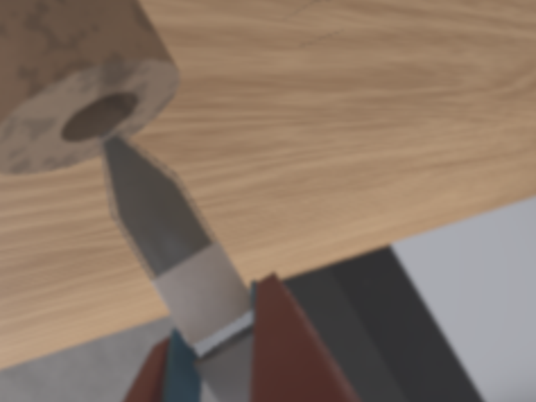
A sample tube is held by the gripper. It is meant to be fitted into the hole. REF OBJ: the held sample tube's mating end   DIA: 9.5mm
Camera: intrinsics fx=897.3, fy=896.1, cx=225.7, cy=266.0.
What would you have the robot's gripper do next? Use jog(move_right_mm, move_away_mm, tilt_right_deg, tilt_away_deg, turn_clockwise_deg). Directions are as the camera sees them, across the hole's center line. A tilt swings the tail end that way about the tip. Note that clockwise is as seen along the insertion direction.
jog(0.2, -0.2, -3, -12, 0)
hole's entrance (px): (100, 117)
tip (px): (106, 133)
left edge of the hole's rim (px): (61, 138)
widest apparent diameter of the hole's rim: 87 px
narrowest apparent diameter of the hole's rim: 33 px
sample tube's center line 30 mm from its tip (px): (237, 346)
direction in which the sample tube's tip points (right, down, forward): [-0.52, -0.85, -0.04]
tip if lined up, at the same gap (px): (108, 131)
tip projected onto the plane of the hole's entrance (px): (98, 119)
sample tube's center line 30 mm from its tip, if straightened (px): (227, 353)
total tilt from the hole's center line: 13°
